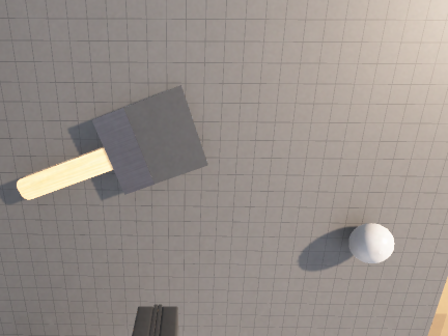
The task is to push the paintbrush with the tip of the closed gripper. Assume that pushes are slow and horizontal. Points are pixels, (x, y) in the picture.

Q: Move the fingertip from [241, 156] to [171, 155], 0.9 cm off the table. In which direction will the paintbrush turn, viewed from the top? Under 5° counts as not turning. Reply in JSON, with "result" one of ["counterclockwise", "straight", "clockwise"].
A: {"result": "straight"}
